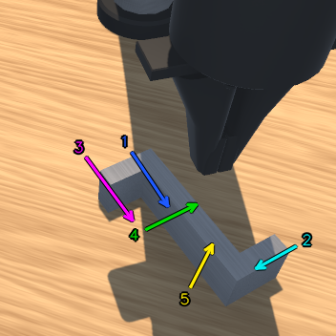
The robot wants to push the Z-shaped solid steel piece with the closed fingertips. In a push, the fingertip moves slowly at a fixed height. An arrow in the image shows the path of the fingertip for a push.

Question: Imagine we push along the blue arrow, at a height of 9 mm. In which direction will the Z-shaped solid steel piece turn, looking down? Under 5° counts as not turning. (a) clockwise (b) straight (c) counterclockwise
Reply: b
